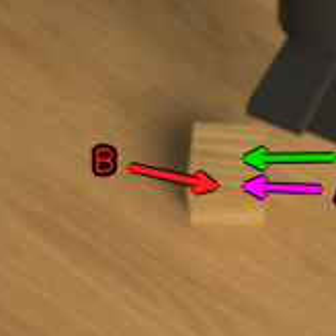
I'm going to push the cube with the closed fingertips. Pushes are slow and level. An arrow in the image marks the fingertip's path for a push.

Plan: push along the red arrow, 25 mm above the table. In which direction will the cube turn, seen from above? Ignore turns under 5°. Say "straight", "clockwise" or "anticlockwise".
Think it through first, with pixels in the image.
The push goes from [131, 167] to [213, 186].
In the image, it goes mostly right.
The center of mass is at [229, 175]. Projected to the push's height, it's at [228, 164].
The push's line passes below the center of mass.
Pushing right, below the center of mass, turns it counterclockwise.
Answer: anticlockwise
